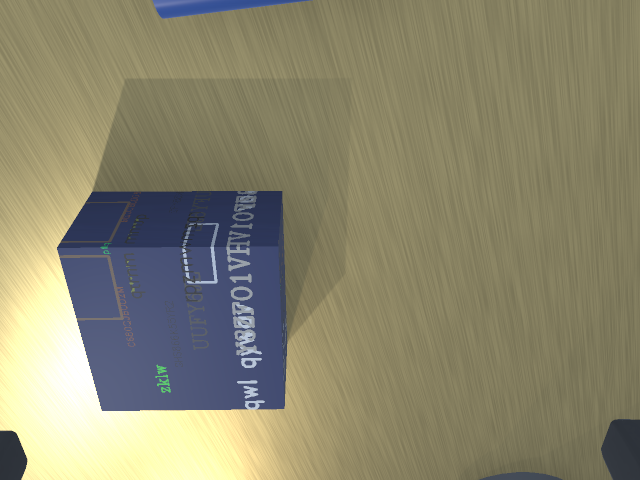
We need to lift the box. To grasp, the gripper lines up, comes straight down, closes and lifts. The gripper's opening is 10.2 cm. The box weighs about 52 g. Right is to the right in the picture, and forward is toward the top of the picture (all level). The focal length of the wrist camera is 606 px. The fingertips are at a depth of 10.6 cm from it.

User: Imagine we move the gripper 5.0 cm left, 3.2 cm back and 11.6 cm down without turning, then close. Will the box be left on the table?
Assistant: No

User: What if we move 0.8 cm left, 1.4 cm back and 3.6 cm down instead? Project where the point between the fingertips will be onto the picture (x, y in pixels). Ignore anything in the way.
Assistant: (279, 356)

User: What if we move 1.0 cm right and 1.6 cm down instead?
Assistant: (364, 373)

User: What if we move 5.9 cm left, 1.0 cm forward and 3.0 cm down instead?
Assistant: (28, 291)
